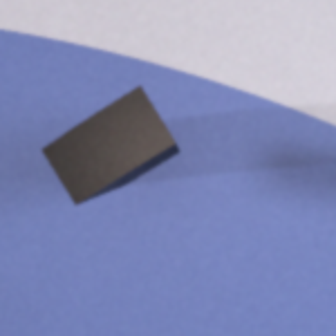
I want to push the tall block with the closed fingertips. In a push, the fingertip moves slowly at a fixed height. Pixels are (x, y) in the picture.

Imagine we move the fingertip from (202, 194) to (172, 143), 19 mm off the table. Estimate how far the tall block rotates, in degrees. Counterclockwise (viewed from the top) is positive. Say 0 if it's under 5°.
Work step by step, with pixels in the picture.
In the picture, it goes mostly up.
The center of mass is at (130, 150). Projected to the push's height, it's at (139, 152).
The push's line passes right of the center of mass.
Pushing up, right of the center of mass, turns it counterclockwise.
Answer: 20
